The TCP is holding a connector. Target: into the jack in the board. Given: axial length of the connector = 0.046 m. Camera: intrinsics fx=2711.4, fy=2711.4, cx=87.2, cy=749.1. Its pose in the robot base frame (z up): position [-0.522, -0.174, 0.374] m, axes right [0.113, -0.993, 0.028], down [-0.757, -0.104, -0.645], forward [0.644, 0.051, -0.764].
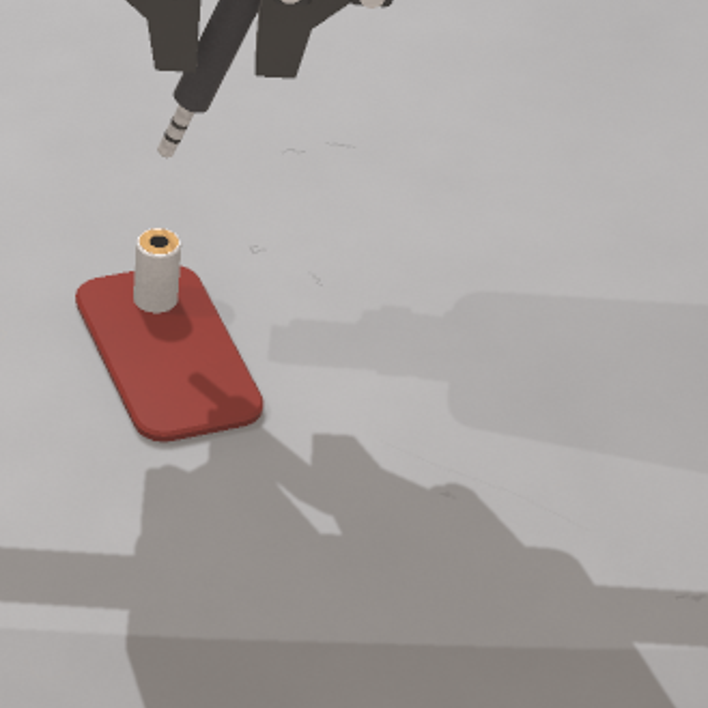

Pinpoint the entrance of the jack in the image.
(158, 241)

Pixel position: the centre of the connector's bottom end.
(164, 153)

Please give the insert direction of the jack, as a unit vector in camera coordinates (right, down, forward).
[-0.03, 0.65, 0.76]

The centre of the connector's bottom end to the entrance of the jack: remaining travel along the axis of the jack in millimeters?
22.6 mm

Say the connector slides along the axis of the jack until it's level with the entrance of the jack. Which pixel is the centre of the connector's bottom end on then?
(158, 243)

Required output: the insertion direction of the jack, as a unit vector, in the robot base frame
[0.00, 0.00, -1.00]

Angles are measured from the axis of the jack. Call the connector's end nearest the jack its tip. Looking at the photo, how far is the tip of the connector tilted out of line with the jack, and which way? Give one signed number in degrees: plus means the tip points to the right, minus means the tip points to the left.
-19°

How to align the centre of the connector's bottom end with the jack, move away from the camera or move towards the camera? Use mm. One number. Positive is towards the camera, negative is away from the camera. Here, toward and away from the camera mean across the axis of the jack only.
-0.5

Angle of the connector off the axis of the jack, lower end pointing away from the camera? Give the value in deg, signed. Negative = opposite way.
0

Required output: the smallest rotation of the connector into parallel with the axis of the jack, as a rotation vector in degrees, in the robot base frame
[-19, -1, 0]
